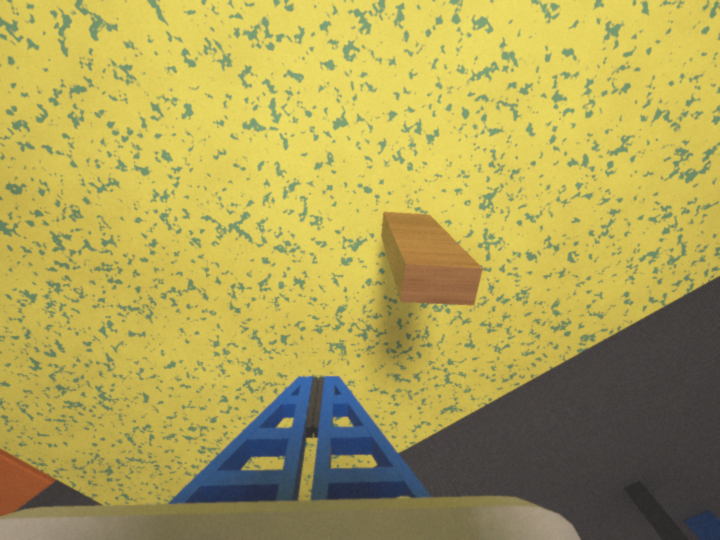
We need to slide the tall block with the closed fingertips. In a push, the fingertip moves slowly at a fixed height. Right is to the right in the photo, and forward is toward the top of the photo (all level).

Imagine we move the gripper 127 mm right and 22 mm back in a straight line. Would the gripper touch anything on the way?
No
